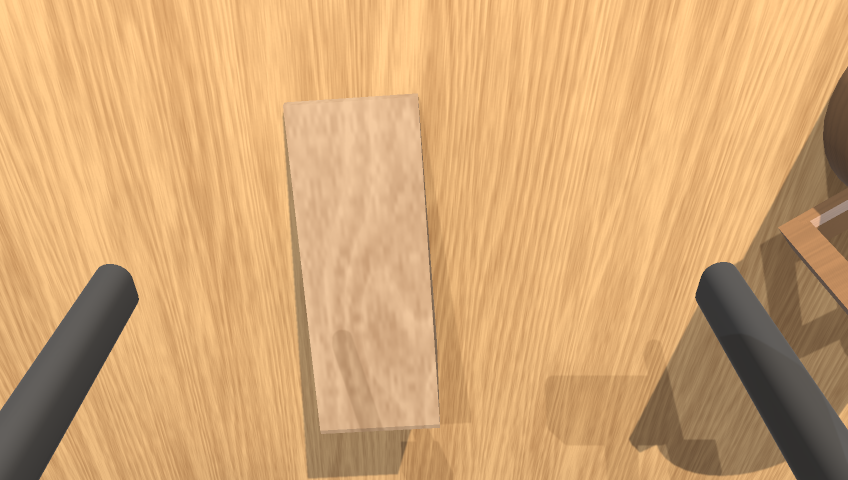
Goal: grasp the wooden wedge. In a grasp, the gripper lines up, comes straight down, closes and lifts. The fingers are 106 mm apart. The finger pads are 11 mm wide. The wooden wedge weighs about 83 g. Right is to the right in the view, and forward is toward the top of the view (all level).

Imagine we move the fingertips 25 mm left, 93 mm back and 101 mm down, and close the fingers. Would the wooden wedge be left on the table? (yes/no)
no

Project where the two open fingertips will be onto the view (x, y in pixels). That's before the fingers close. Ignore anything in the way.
[224, 307] and [487, 306]

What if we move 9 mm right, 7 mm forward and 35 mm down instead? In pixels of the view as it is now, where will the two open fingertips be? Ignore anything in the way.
[227, 164] and [689, 163]

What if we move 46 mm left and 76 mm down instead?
[74, 118] and [442, 118]

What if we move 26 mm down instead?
[180, 209] and [653, 208]
